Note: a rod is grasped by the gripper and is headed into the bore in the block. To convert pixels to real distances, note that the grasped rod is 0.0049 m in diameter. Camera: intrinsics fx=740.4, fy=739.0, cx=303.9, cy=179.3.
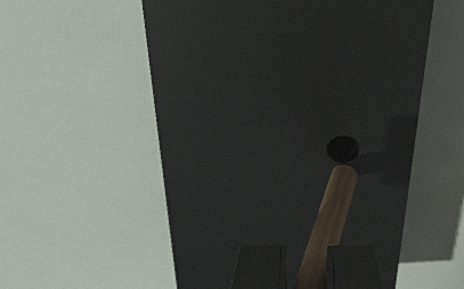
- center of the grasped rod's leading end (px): (344, 175)

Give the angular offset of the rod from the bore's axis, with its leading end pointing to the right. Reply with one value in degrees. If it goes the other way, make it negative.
13

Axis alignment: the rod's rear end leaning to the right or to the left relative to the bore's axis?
left
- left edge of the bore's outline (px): (326, 151)
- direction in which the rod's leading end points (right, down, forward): [0.23, -0.61, 0.76]
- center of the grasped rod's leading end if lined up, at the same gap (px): (343, 158)
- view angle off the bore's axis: 35 deg

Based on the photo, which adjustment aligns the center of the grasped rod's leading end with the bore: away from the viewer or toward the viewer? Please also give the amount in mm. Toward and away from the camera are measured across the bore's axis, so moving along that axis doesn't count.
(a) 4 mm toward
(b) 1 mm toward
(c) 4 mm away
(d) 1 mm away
a

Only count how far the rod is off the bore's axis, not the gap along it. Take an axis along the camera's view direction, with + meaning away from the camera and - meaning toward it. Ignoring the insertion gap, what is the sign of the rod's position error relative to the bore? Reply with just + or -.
+
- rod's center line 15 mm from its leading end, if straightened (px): (348, 228)
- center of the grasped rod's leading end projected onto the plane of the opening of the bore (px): (343, 166)
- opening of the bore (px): (343, 149)
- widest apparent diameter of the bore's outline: 33 px
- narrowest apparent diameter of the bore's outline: 27 px
